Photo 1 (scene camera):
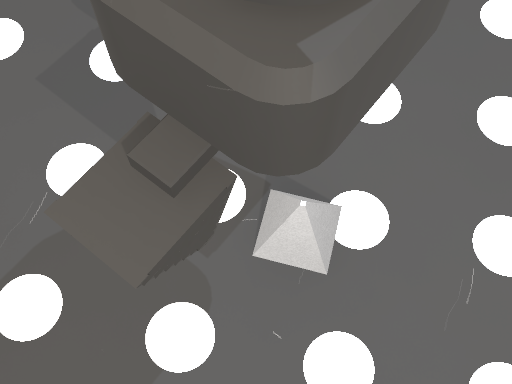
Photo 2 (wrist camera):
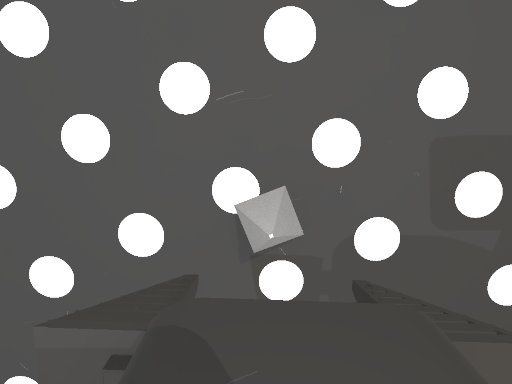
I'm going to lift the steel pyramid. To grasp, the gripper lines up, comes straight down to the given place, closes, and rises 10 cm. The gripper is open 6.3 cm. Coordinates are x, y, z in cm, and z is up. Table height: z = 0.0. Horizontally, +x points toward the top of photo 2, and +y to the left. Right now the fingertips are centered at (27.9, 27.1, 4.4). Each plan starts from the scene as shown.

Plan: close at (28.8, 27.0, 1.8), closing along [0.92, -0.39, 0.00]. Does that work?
No

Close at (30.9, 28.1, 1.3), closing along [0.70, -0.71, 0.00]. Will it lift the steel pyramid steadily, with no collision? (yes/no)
no
